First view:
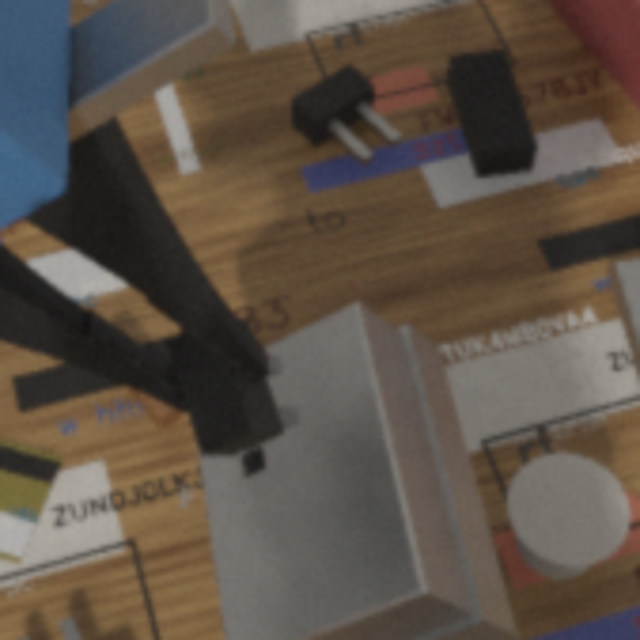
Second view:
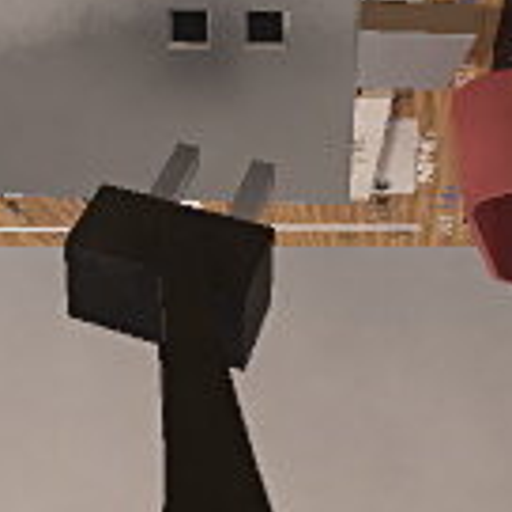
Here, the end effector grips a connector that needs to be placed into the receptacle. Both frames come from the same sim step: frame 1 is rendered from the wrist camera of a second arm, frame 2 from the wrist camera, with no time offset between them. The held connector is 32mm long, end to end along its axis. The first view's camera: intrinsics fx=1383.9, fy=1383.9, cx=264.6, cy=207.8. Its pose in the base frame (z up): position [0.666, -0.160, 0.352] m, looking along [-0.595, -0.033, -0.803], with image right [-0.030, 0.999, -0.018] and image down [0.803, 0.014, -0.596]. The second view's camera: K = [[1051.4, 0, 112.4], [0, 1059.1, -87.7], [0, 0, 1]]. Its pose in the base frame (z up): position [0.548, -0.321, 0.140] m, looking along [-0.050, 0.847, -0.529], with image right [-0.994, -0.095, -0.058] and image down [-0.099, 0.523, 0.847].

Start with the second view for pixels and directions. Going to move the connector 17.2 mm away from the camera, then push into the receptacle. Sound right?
No. That move goes the wrong way. Tilt the connector's rear end 17° right, pivoting on its tip. Move the connector 17.2 mm towards the camera. Then slide it straight in.
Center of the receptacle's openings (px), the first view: [247, 436]
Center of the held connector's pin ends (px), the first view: [283, 392]
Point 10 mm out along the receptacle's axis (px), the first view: [222, 423]
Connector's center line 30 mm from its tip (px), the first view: [211, 384]
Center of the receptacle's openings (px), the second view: [226, 30]
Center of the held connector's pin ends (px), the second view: [226, 162]
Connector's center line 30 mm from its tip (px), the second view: [156, 299]
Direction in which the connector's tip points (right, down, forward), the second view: [0.39, -0.39, 0.83]
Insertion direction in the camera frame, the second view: [0.10, -0.41, 0.90]
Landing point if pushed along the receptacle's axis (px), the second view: [226, 121]
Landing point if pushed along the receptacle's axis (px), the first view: [309, 408]

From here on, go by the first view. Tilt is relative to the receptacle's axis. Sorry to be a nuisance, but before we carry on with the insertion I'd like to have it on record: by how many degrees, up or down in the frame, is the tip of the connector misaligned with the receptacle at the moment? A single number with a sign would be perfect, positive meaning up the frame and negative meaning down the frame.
+12°

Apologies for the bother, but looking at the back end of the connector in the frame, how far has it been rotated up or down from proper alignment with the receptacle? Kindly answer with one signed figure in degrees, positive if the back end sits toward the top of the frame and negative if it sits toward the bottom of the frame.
-12°
